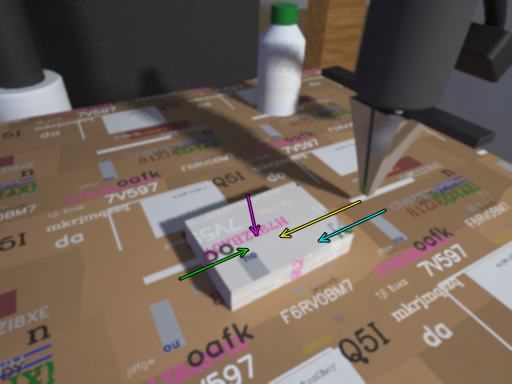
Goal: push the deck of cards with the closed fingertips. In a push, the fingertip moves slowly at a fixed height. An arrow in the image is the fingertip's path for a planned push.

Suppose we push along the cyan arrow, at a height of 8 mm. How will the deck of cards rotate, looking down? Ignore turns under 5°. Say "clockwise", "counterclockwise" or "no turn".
clockwise
